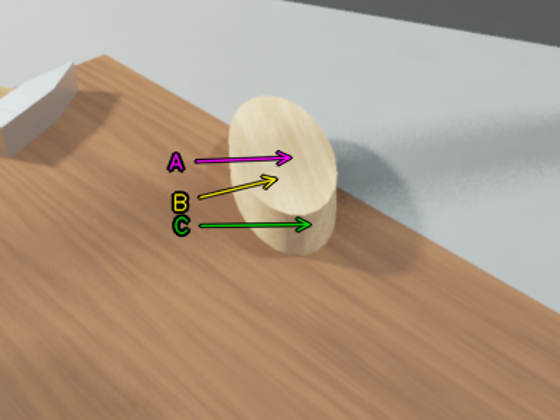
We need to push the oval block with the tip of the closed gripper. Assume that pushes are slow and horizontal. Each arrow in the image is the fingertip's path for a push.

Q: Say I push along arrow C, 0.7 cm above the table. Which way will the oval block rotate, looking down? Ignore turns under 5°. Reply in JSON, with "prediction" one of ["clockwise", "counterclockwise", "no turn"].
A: {"prediction": "counterclockwise"}
